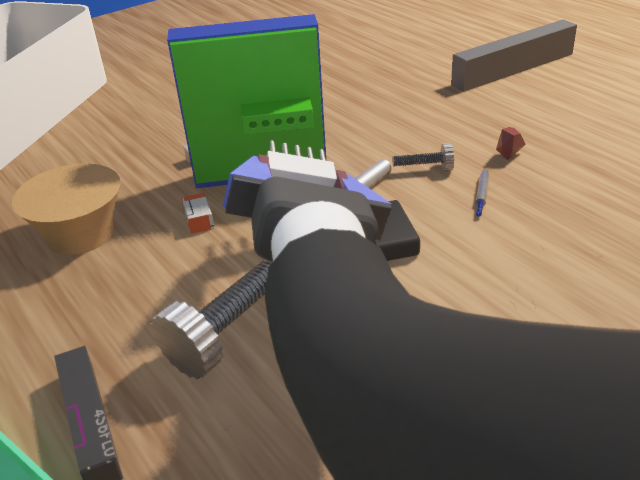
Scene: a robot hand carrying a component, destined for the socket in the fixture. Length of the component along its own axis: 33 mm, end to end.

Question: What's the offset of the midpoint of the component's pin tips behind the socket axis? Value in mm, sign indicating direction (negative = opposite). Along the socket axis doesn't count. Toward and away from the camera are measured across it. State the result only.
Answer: 8.0
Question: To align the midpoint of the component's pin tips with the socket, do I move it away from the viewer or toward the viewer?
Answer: Toward
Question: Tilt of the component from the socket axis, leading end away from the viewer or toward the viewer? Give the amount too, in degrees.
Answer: Toward, 6 degrees
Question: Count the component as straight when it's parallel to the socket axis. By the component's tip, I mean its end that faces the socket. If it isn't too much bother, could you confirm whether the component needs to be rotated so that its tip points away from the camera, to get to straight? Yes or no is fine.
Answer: Yes
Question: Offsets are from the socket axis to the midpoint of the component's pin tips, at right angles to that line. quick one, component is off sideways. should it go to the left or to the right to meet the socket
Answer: to the left
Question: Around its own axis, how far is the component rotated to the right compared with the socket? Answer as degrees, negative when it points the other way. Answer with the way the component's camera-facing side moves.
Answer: 19
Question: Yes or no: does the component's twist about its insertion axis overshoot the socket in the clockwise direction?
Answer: Yes
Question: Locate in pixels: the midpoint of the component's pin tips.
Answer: (296, 147)
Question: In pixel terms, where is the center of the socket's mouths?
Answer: (278, 122)
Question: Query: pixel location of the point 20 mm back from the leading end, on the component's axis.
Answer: (299, 166)
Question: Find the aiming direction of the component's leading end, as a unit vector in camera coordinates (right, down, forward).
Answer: [-0.12, -0.68, 0.73]
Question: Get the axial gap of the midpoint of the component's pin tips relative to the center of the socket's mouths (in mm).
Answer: 21.2 mm
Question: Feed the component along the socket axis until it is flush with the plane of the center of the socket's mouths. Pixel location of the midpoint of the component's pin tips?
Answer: (293, 130)
